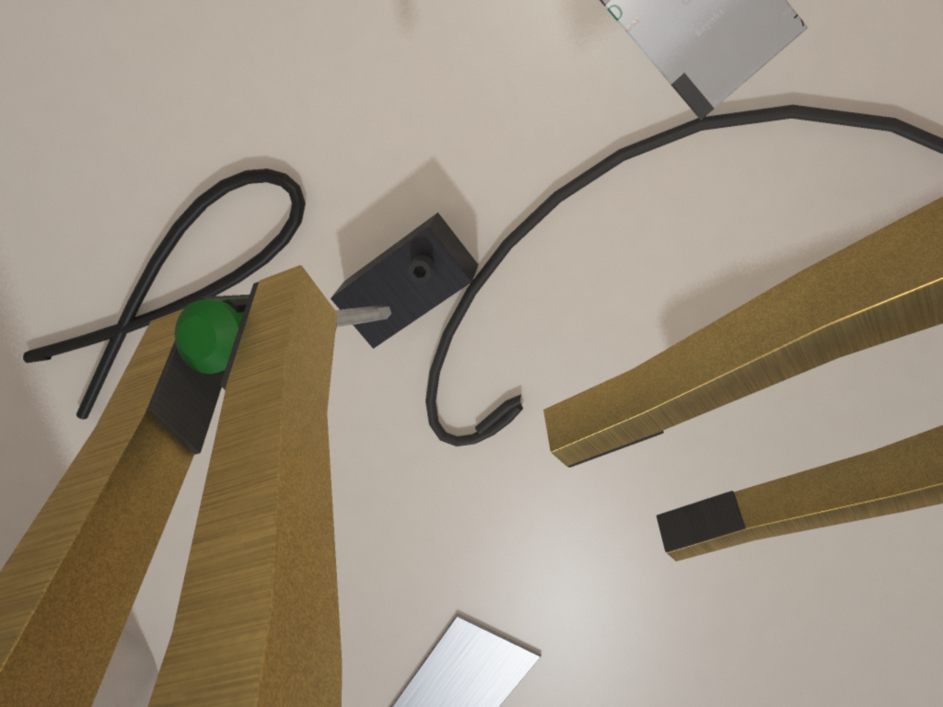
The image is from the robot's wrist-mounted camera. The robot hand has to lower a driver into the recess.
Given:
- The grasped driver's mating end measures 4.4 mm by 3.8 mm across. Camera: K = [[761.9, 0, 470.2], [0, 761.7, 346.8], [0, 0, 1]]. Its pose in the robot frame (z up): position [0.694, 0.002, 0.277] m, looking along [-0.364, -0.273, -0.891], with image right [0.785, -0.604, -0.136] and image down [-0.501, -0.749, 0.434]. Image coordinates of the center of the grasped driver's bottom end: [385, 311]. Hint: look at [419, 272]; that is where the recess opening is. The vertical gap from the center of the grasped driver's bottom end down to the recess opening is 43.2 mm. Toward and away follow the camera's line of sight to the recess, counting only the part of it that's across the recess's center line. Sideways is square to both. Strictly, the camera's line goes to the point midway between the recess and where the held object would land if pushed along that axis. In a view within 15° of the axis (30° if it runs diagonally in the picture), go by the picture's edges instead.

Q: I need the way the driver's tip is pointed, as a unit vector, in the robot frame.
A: [-0.09, -0.35, -0.93]
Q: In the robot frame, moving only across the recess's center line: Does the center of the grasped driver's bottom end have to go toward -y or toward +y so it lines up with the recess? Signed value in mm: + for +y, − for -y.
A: -3.5
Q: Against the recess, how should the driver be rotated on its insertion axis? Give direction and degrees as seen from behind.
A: Anticlockwise 15°
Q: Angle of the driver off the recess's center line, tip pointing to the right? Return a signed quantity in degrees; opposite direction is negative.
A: +17
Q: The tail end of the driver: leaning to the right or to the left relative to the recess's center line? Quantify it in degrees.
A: 17° left
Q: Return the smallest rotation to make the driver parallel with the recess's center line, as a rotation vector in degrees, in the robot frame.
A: [20, -6, 0]
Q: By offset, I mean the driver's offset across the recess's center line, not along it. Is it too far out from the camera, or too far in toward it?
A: Too far in toward the camera, 1.4 mm.
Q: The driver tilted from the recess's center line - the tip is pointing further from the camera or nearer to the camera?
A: Further
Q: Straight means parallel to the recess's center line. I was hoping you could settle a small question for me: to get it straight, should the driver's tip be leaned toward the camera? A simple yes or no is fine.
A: Yes
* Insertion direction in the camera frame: [0.14, -0.43, 0.89]
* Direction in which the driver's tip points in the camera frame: [0.26, -0.10, 0.96]
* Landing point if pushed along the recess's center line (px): [413, 264]
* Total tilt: 21°
